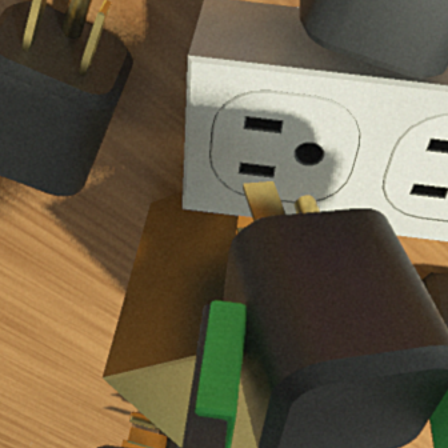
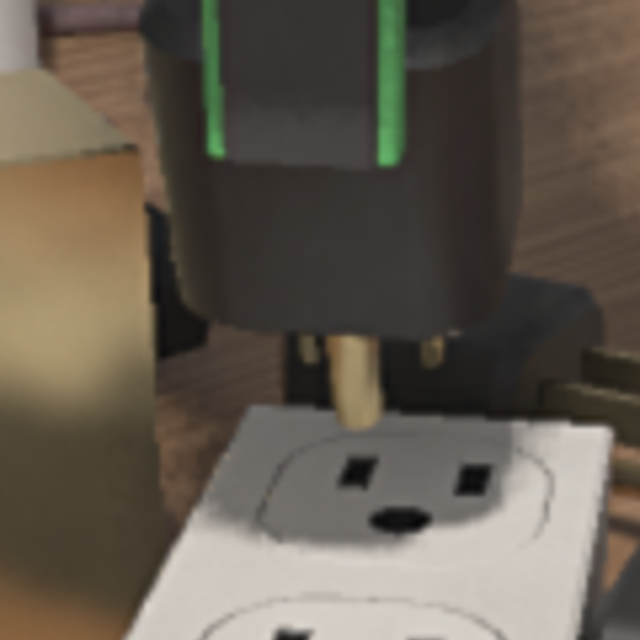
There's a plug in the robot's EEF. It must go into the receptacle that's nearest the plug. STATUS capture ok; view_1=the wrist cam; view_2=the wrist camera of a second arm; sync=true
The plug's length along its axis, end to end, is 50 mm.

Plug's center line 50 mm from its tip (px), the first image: [360, 421]
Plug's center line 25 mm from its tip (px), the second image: [350, 182]
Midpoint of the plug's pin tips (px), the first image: [277, 204]
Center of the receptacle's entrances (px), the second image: [408, 496]
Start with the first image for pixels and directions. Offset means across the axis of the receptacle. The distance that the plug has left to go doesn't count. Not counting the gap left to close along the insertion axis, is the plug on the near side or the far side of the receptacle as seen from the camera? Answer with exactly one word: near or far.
far
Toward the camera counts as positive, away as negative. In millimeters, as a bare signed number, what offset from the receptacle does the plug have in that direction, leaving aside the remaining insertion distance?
-4.3
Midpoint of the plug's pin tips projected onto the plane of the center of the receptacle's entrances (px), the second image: [369, 493]
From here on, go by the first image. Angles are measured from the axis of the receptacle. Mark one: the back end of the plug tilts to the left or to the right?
right
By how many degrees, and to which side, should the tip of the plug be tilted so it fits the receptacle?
17° to the right
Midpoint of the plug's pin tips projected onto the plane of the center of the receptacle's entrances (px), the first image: [279, 165]
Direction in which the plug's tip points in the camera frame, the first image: [-0.20, -0.70, 0.69]
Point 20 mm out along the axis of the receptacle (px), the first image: [279, 212]
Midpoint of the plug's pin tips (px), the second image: [367, 380]
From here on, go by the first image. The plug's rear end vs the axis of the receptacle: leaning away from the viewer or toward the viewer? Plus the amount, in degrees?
Away, 2°
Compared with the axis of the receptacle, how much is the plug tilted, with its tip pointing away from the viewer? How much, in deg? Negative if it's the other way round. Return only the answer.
-2
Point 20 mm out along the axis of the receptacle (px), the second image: [408, 320]
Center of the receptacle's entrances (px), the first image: [282, 150]
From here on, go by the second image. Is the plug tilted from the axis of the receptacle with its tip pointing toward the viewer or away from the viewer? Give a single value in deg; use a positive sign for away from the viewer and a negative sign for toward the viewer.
17
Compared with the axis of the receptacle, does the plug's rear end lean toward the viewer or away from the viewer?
Toward
